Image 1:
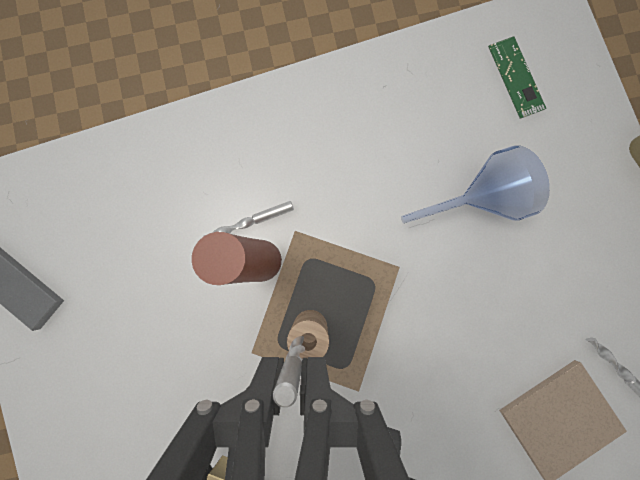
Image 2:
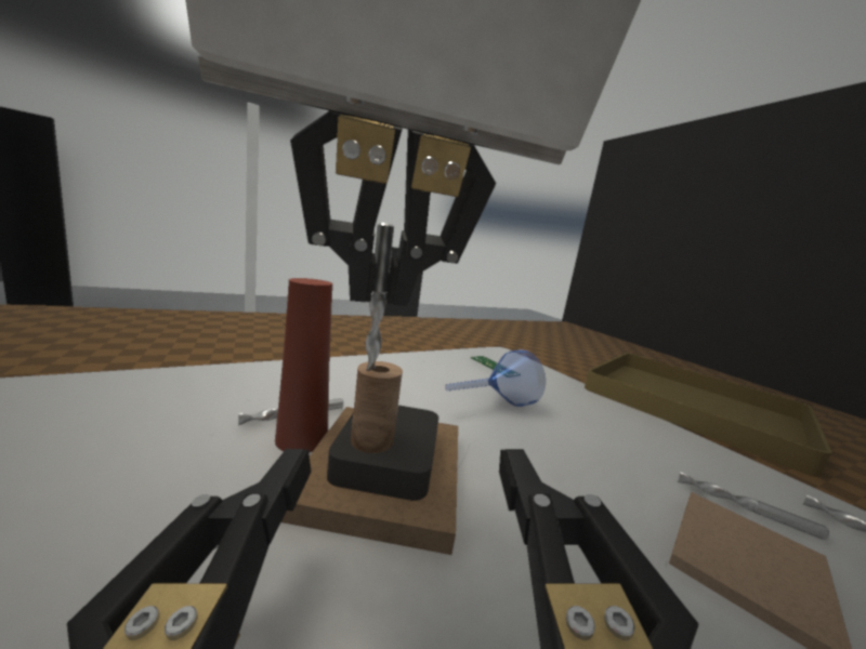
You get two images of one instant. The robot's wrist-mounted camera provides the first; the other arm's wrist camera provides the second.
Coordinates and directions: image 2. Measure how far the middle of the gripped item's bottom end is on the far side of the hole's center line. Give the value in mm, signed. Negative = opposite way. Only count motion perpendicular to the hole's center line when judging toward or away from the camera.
-0.7
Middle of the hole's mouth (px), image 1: [308, 341]
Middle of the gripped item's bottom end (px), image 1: [299, 342]
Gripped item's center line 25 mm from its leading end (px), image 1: [295, 356]
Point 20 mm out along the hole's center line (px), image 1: [306, 352]
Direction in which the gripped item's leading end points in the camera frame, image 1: [0.00, 0.08, 1.00]
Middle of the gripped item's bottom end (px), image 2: [370, 368]
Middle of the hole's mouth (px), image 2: [380, 369]
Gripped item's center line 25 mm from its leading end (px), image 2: [376, 317]
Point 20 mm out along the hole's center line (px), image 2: [384, 329]
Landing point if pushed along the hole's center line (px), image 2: [370, 368]
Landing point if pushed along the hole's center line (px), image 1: [299, 342]

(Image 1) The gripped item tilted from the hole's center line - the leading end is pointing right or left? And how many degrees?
0°

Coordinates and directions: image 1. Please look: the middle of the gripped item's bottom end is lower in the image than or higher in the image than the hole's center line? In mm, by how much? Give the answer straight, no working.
0.1 mm lower
